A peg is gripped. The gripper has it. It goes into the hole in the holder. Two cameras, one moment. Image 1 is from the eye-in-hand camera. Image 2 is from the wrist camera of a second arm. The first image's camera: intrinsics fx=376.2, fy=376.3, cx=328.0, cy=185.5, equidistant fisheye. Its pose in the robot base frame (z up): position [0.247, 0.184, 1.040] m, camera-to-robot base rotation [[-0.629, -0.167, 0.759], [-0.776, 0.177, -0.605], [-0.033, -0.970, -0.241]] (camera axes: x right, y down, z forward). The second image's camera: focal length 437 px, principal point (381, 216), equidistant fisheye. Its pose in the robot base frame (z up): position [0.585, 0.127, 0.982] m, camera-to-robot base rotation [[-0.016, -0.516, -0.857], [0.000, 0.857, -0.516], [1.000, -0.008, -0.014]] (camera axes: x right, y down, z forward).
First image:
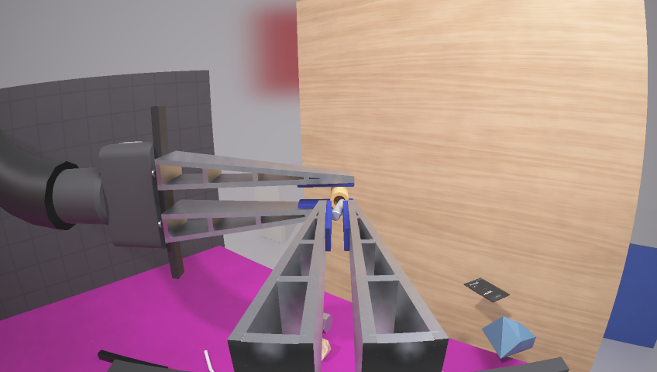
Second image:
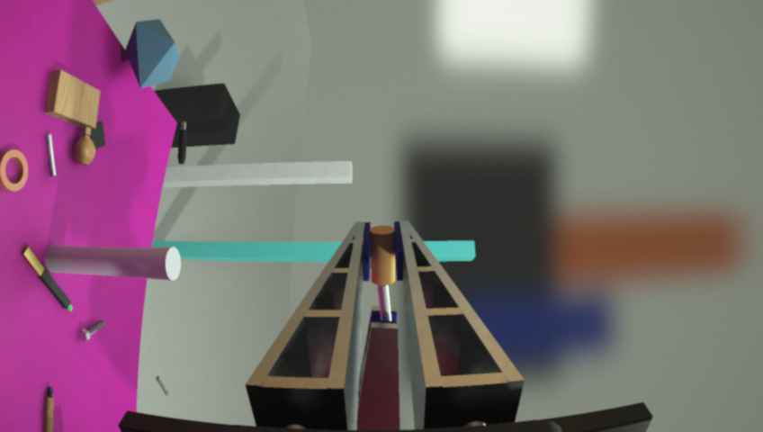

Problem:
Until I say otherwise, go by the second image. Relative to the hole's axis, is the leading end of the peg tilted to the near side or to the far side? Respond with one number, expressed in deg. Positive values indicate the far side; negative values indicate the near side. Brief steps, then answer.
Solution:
Leading end at (382, 284)
10 mm back along its center line: (384, 304)
If it were straight, that would be at (382, 303)
The difference has a component of 1.4 px to the near side
At about 1.09 px/mm, that's 1.4 / 1.09 = 1.3 mm
Its rear end leans asin(1.3 / 10) = 7° that way, so its leading end points to the far side
=> +7
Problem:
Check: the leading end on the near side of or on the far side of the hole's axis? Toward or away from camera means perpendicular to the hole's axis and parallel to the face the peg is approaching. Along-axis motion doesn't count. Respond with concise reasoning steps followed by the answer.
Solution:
The second image: leading end at (382, 284), hole at (383, 280)
The first image: leading end at (342, 203), hole at (339, 201)
Let g be the gap along the axis, d the offset away from the second image's camera, and s the offset to the right in the second image
s ≈ -0.4 mm
In the second image it looks 1.8 mm out along the axis: 0.89 g - 0.46 d = 1.8
In the first image it looks 1.6 mm across the axis (right is positive): 1.0 d + 0.02 s = 1.6
Solving: g = 2.9 mm, d = 1.6 mm
=> Far side
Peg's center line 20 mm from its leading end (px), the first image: (337, 211)
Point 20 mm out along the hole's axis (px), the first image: (339, 212)
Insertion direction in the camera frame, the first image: [0.02, -0.24, 0.97]
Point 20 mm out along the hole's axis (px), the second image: (383, 317)
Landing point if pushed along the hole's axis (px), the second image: (382, 278)
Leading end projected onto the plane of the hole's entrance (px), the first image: (342, 201)
